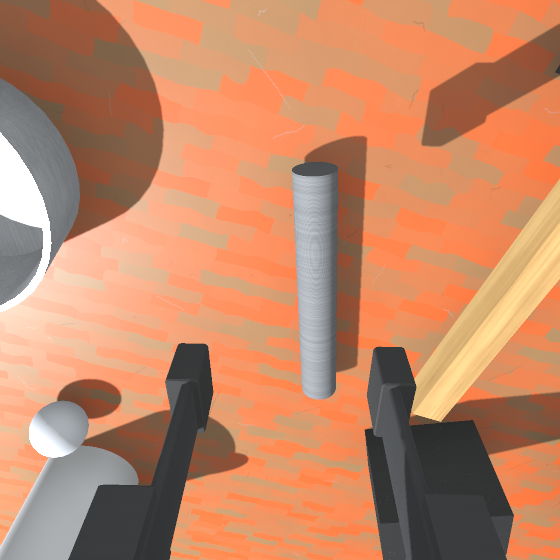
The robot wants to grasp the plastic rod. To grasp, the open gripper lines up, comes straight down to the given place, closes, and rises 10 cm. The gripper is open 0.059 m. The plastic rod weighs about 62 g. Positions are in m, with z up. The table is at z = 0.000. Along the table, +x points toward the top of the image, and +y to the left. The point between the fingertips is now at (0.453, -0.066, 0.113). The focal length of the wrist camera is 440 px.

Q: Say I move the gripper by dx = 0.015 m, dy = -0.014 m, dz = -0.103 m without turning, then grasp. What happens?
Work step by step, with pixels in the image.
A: Open fingertips: (264, 220) and (371, 221)
Their height above the table: 0.010 m
Way in: clear.
The fingers overlap it by 0.014 m from their tips.
Width at the pads: 0.024 m
Once gripped, the pads press on it head-on.
Weight: about 62 g
Center of mass: (317, 294), 0.048 m horizontally from the middle of where it's gripped
The pads can hold that.
Answer: It's held firmly, and lifts cleanly.

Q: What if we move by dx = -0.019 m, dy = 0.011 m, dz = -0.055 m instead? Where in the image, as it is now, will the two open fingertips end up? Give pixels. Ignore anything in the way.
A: (209, 321) and (327, 323)

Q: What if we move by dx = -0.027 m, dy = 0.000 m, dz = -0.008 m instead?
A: (219, 404) and (360, 407)

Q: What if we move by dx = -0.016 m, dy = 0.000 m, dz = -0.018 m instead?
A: (221, 368) and (360, 371)

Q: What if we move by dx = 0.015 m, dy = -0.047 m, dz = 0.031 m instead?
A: (350, 409) and (554, 414)

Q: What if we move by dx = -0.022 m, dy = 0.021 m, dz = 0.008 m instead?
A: (157, 424) and (310, 428)

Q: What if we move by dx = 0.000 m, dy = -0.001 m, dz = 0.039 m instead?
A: (194, 459) and (392, 464)

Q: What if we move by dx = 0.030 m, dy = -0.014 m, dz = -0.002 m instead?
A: (244, 300) and (418, 302)

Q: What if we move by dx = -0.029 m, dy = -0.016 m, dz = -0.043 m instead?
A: (262, 352) and (383, 354)
